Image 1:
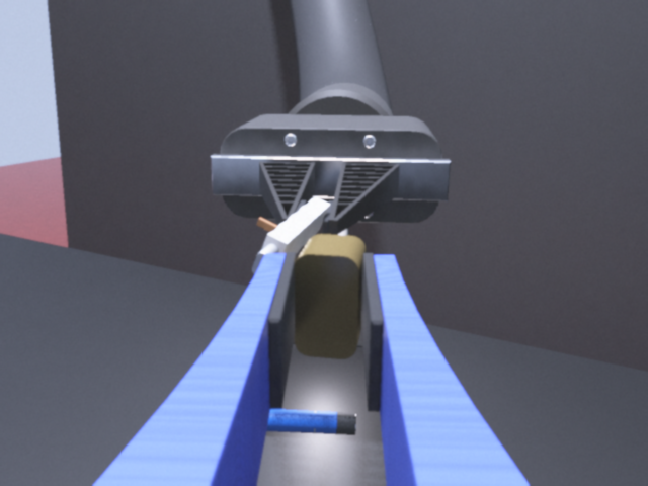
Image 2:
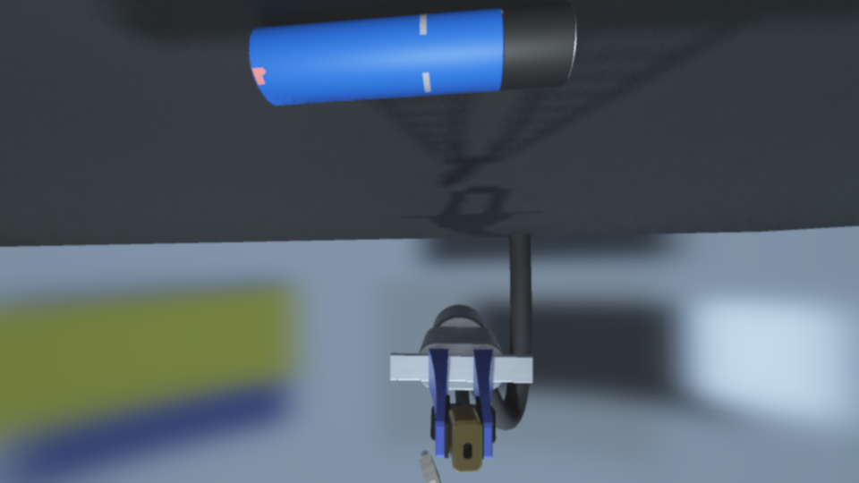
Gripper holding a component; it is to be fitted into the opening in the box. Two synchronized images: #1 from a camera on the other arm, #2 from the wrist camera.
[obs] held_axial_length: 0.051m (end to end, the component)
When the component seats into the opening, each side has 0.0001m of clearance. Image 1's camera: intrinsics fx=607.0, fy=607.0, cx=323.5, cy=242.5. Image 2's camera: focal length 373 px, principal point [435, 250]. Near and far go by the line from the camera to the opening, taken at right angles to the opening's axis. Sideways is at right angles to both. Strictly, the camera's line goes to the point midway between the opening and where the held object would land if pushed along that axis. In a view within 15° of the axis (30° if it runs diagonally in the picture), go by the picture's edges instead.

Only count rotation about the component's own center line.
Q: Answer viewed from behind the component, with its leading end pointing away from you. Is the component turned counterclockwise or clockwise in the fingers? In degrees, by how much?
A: 22 degrees counterclockwise
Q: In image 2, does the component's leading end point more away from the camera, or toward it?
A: Away
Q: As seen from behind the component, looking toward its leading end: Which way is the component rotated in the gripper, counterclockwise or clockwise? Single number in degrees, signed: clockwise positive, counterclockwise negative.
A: -22
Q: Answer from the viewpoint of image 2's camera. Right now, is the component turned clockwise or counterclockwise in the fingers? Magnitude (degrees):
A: 22 degrees counterclockwise
